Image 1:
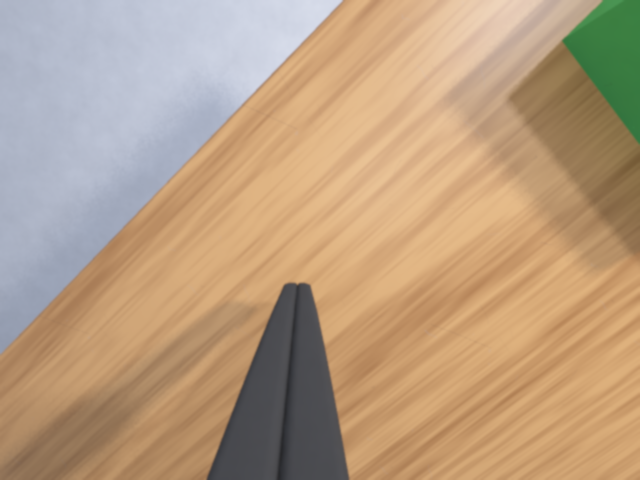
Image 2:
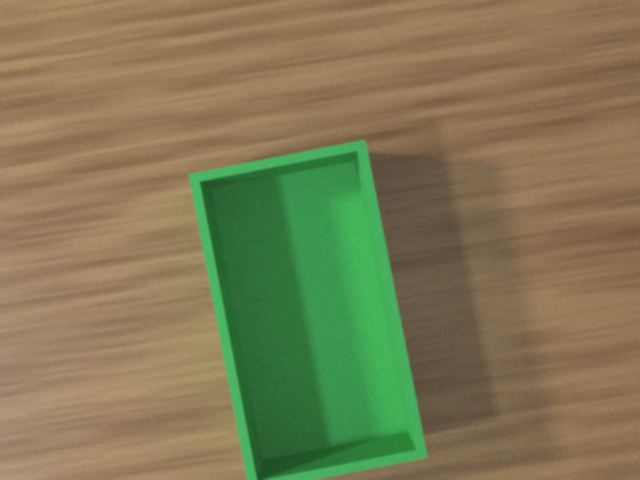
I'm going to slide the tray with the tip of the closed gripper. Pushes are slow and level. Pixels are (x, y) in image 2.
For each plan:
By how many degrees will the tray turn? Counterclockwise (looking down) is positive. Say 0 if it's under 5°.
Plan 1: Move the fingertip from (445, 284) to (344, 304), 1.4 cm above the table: 0
